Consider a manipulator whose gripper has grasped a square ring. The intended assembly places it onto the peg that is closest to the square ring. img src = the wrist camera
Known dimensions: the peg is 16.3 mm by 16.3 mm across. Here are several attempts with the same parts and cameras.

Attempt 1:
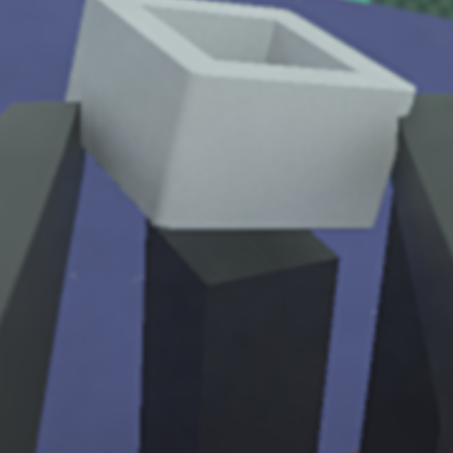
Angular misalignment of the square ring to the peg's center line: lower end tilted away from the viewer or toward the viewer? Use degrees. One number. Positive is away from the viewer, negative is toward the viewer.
-5.5
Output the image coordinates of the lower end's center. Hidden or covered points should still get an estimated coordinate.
x=213, y=174
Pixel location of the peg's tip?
x=240, y=236
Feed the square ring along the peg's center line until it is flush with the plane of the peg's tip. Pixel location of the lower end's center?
x=209, y=242

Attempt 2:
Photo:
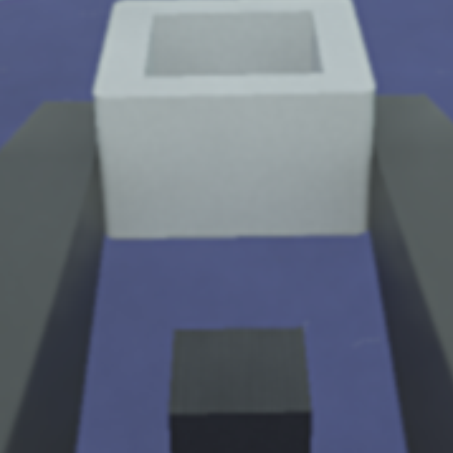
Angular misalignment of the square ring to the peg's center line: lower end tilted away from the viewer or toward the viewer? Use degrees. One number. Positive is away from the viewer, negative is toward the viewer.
0.0
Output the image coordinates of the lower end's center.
x=235, y=175
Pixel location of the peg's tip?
x=239, y=368
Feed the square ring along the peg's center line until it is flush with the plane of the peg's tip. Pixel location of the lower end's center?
x=239, y=368

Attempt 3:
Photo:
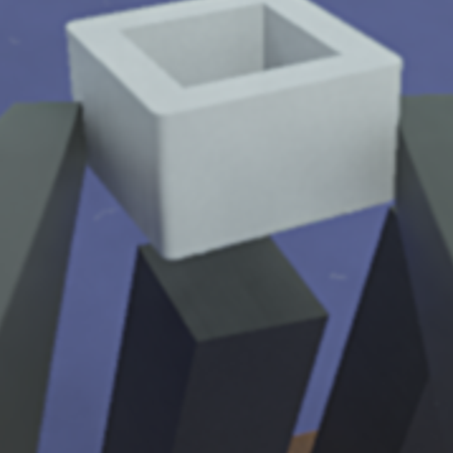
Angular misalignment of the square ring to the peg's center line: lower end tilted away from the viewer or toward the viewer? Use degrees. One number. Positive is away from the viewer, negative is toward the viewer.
-4.7
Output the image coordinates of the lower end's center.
x=229, y=175
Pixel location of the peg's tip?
x=232, y=279
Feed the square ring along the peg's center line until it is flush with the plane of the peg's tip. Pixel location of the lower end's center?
x=212, y=254
